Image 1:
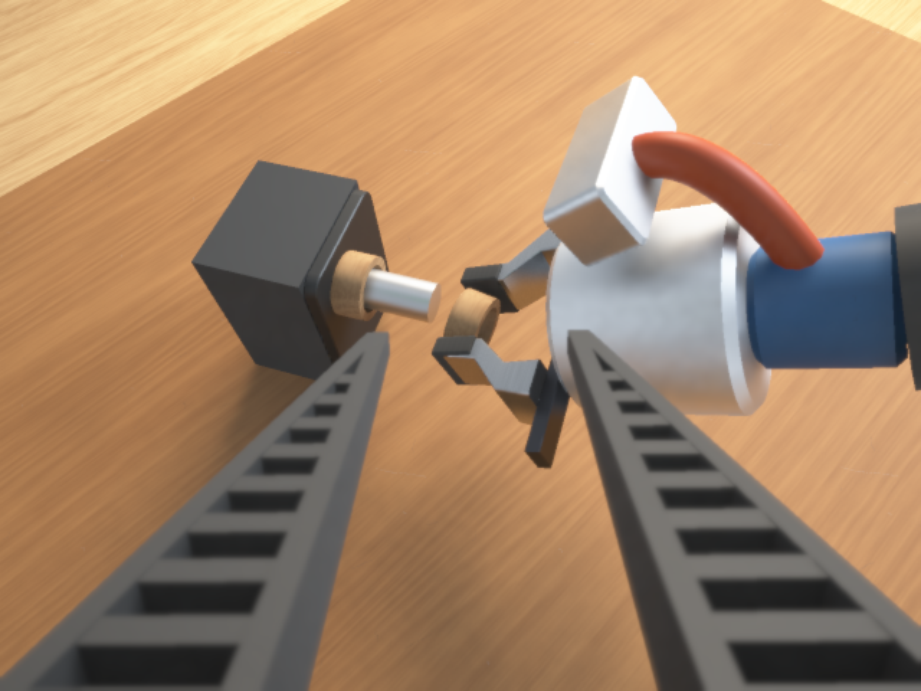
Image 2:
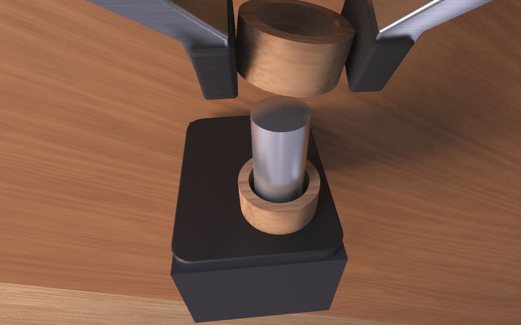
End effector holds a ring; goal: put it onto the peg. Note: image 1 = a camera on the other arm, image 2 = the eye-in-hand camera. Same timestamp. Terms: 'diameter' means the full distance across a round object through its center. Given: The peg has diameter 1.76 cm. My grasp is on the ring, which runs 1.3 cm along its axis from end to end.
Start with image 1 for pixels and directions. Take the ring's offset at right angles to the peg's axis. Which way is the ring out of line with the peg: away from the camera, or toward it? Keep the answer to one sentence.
It is out of line away from the camera.
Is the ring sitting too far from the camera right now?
Yes
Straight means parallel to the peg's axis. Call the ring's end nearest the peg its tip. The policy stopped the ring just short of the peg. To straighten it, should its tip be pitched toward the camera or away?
Its tip should be pitched toward the camera.
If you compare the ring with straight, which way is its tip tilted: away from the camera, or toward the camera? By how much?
Away from the camera, 4.6 degrees
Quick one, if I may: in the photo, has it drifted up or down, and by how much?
Down, 4 mm
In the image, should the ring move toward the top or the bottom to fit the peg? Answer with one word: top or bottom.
top
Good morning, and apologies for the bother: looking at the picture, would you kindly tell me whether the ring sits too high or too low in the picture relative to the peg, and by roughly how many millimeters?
Too low, by 4 mm
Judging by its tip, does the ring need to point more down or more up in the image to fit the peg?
down
